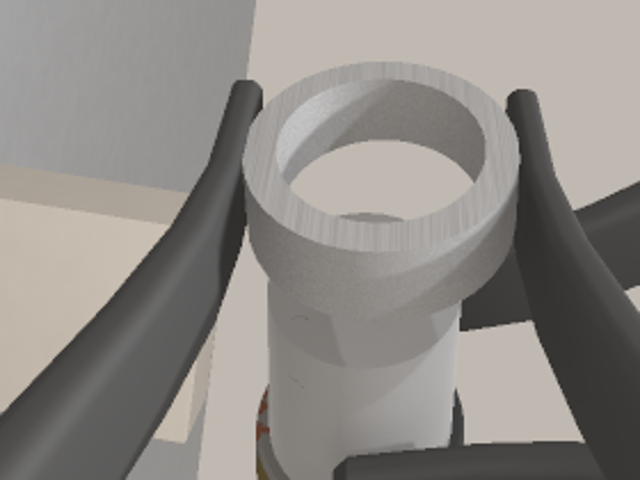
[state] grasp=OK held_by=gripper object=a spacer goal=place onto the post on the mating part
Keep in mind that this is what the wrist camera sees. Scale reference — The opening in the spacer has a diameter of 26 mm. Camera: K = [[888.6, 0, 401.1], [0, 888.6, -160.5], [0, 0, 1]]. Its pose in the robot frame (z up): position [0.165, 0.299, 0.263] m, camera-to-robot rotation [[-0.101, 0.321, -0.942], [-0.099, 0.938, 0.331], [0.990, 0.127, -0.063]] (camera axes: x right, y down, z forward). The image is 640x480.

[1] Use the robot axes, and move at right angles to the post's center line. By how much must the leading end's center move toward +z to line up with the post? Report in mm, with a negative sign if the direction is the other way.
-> -1.7
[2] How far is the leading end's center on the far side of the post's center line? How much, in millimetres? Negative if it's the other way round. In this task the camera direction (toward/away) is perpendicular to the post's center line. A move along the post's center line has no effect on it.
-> 0.9
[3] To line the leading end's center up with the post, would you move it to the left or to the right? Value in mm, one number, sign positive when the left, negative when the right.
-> 1.9
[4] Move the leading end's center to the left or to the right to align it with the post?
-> left
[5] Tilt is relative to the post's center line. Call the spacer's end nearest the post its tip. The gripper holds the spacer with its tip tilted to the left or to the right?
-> The tip is tilted to the right.
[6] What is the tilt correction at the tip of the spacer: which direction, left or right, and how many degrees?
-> Left, 2°
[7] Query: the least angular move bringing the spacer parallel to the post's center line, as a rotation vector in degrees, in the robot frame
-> [-2, 0, -2]
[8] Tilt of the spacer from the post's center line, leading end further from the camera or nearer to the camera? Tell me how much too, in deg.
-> 2 degrees further
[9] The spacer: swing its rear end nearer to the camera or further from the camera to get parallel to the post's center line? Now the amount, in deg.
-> 2 degrees further
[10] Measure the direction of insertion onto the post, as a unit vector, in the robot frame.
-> [0.00, 1.00, 0.06]
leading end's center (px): (382, 208)
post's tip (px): (365, 282)
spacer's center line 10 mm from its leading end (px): (381, 145)
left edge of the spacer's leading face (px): (249, 208)
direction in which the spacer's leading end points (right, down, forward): [0.00, 0.93, 0.36]
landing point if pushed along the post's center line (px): (379, 277)
